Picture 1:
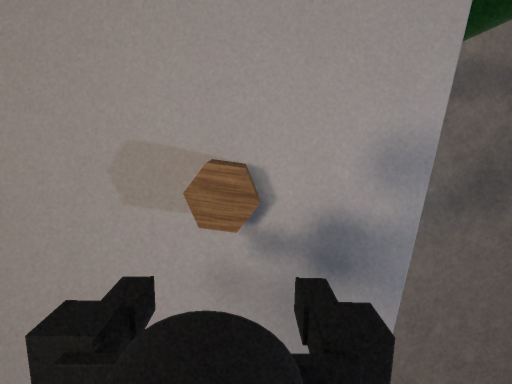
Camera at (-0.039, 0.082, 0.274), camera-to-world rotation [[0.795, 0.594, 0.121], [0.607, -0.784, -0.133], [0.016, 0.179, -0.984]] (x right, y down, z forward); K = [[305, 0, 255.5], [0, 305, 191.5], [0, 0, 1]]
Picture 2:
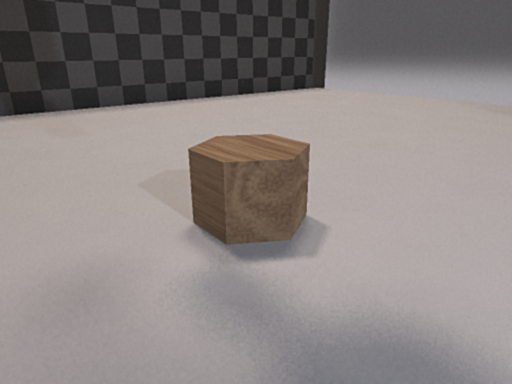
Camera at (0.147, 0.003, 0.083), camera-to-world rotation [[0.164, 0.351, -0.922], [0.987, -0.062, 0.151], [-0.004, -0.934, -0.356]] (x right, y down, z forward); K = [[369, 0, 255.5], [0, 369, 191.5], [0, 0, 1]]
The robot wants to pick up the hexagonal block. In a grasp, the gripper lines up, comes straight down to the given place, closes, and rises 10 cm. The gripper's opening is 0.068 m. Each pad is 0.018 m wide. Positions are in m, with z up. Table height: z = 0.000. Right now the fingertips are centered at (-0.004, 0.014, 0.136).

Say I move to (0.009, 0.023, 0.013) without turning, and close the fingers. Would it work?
No.

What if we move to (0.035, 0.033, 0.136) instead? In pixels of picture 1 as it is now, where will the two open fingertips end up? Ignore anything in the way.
(242, 307) and (379, 308)

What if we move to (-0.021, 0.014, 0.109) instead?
(145, 252) and (265, 253)

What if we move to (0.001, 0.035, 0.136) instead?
(189, 265) and (330, 267)

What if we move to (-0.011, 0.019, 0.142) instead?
(144, 282) and (290, 283)
